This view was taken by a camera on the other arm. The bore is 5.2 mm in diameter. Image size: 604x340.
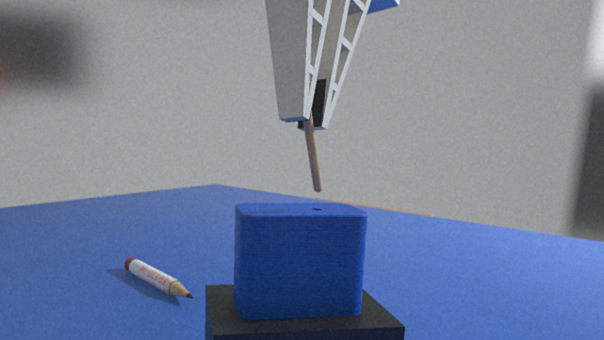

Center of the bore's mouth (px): (316, 209)
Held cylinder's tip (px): (318, 191)
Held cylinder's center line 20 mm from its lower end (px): (312, 152)
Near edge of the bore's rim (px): (316, 210)
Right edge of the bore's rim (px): (321, 209)
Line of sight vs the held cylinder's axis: 64°
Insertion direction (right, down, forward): [-0.02, 0.99, 0.16]
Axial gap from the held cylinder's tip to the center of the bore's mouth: 9.1 mm
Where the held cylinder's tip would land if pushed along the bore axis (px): (317, 210)
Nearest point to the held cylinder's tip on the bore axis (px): (317, 190)
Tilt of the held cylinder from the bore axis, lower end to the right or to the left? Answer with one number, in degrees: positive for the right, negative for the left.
11
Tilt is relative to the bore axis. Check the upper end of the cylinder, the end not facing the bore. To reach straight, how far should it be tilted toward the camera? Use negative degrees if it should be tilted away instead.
-18°
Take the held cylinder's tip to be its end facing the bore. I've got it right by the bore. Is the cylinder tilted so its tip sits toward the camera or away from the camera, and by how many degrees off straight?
Tip away from the camera, 18°
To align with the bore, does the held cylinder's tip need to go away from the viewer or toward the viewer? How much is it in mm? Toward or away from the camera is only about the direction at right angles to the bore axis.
Hard to tell from this view: somewhere between 1.0 mm away and 13.0 mm away. A closer look or another angle would help.
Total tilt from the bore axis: 21°
